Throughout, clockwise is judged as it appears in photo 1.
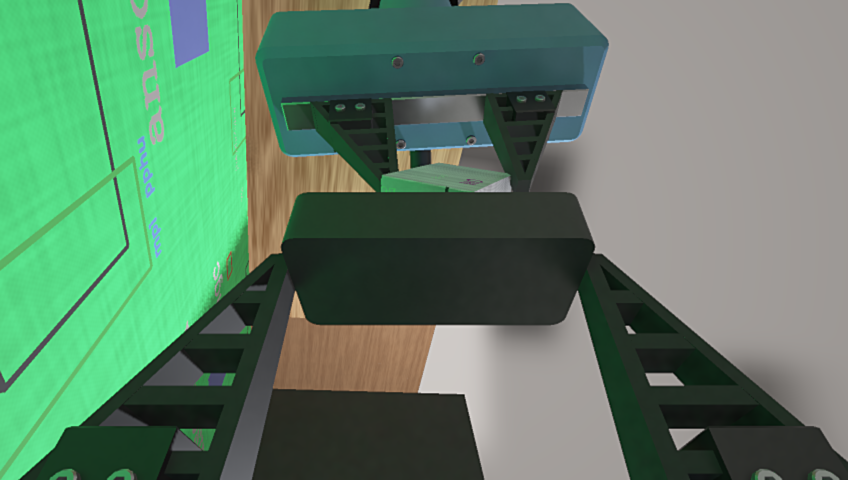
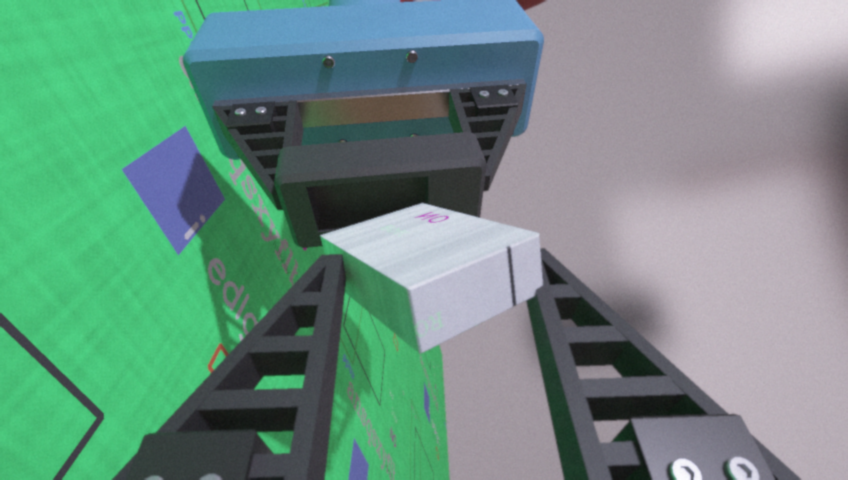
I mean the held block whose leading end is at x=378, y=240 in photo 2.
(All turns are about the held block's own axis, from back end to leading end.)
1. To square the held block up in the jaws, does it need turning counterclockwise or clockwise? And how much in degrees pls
Counterclockwise, 9°
